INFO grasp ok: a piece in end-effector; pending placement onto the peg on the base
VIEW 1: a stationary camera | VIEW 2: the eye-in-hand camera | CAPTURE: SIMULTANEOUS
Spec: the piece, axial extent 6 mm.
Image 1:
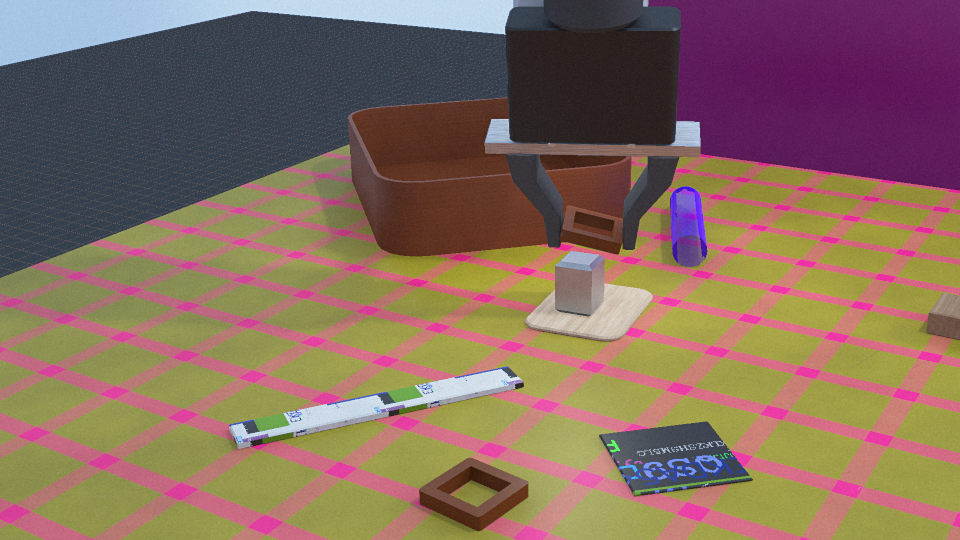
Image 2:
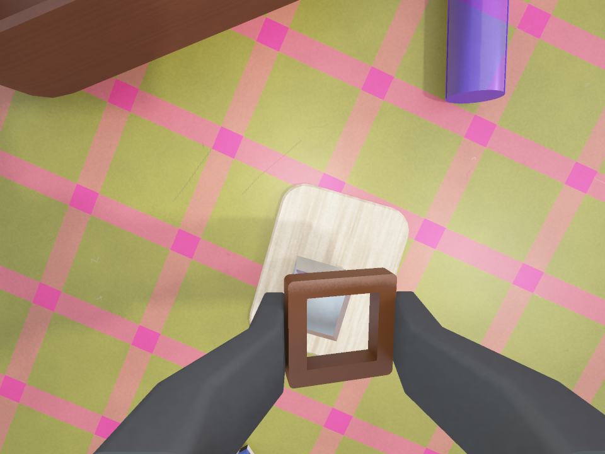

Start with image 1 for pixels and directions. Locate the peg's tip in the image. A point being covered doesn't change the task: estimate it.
(580, 257)
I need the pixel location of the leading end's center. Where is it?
(590, 235)
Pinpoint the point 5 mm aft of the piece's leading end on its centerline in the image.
(593, 225)
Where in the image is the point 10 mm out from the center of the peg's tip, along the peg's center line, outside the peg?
(580, 237)
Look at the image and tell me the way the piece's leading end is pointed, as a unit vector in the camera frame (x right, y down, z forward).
[-0.20, 0.86, 0.47]
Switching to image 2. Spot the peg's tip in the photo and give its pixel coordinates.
(316, 307)
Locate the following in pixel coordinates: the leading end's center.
(336, 320)
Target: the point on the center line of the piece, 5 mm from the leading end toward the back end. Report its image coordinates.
(342, 329)
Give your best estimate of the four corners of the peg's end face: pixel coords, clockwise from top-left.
(300, 278), (346, 291), (332, 336), (287, 323)
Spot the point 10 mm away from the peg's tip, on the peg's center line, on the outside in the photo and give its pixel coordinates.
(317, 320)
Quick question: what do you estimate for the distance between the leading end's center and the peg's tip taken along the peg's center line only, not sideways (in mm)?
11
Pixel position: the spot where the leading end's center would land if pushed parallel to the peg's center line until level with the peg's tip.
(332, 306)
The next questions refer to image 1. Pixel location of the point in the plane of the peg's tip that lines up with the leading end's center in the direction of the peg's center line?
(590, 258)
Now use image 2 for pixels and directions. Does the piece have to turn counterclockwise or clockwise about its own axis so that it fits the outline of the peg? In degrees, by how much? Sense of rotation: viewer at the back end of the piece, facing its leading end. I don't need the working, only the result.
17° clockwise
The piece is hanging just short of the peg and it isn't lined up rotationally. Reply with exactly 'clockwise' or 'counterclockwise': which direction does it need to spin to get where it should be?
clockwise
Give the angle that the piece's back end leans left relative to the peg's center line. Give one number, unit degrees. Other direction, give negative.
-13
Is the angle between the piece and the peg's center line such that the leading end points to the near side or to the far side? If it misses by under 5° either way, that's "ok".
Near side
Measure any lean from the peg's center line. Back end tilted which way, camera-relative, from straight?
Away from the camera.
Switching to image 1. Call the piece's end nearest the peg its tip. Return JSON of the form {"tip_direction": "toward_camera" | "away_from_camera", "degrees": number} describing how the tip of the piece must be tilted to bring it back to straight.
{"tip_direction": "toward_camera", "degrees": 6}
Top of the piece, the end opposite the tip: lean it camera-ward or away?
Away
